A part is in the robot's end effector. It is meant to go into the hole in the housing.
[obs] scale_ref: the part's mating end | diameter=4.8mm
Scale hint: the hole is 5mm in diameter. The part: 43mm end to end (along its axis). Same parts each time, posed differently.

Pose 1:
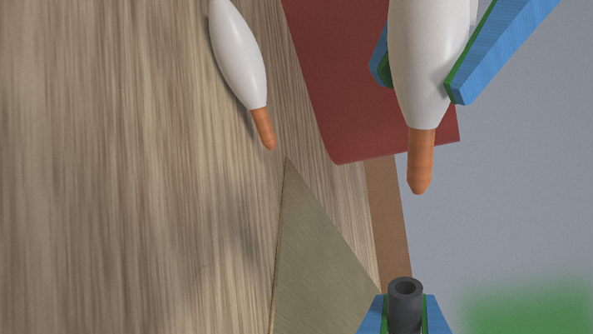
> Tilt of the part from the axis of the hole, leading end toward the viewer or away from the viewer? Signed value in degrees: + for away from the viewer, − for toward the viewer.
0
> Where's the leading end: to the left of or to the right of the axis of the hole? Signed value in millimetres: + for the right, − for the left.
2.0
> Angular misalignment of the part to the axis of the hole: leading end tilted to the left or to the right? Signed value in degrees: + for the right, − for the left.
-1

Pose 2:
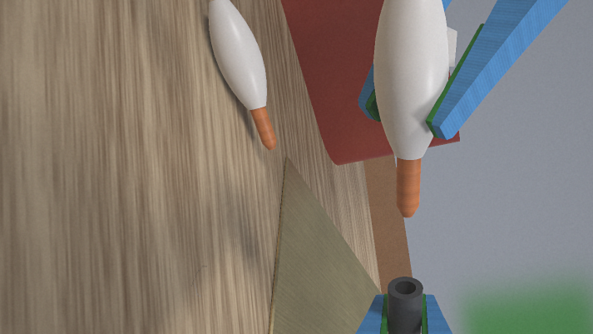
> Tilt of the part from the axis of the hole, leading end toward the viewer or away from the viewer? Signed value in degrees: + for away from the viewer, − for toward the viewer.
0
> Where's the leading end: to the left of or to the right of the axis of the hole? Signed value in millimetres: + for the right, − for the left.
0.0
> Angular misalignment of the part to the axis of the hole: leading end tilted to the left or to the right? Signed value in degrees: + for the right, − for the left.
0

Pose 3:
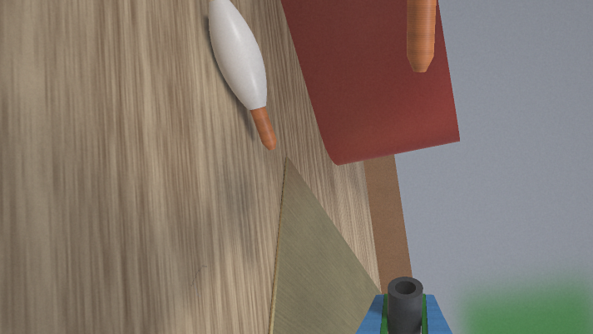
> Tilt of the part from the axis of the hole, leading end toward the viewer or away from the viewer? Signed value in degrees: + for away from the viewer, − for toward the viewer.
-1
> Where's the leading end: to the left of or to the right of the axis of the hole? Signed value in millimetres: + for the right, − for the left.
1.5
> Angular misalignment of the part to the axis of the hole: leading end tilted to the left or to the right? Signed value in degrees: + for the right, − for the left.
1

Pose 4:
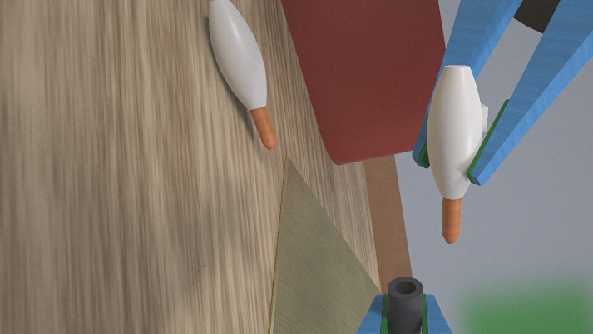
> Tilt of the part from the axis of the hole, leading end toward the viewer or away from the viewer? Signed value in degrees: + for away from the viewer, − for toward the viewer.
-5
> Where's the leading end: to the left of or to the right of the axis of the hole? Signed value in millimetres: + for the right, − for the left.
10.5
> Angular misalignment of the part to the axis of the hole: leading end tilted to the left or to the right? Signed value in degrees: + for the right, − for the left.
3

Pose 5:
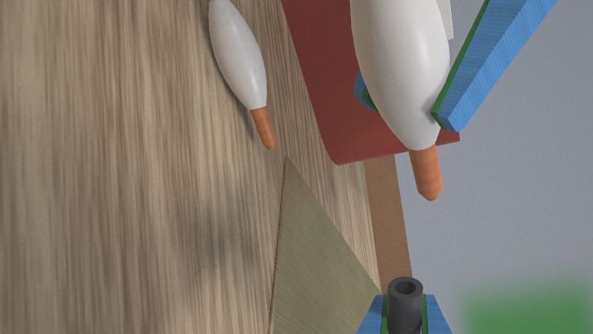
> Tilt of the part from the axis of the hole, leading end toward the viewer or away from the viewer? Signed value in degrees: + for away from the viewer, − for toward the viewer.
17
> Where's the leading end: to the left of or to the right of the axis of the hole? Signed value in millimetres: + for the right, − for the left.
4.7
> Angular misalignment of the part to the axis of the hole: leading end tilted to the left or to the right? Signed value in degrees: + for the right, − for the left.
11

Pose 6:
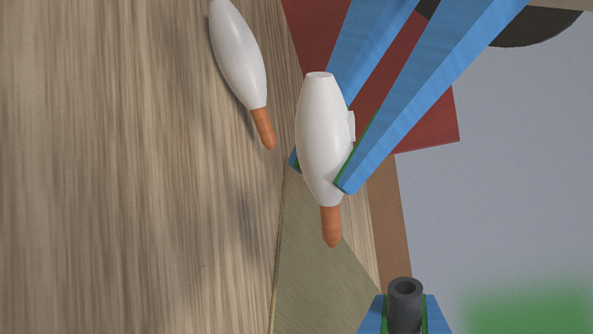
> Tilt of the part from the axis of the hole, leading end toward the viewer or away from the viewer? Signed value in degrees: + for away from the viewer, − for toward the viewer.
1
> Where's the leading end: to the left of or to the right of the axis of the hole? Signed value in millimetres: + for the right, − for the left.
-17.8
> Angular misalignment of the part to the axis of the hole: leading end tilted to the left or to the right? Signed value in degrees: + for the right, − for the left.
-1
